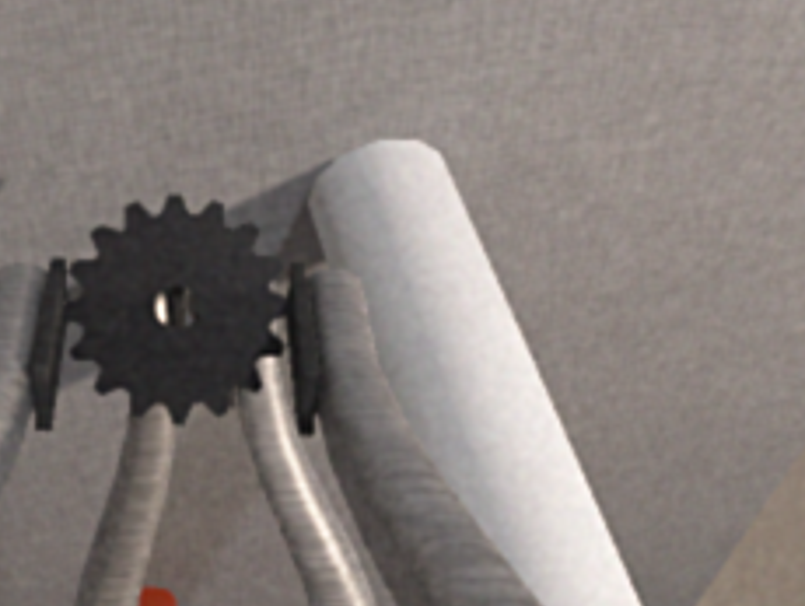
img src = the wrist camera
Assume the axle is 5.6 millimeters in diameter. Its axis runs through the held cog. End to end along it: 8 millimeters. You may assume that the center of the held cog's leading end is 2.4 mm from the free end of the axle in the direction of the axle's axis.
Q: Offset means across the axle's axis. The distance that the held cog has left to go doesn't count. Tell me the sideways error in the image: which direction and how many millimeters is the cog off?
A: Left, 3.6 mm
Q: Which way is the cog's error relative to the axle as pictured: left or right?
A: Left
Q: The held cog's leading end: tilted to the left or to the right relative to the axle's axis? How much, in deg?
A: right, 1.7°
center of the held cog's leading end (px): (178, 304)
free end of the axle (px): (202, 301)
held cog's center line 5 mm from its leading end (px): (176, 307)
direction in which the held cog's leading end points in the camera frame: [0.03, 0.01, 1.00]
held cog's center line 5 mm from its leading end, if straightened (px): (178, 307)
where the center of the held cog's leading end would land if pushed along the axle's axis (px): (178, 302)
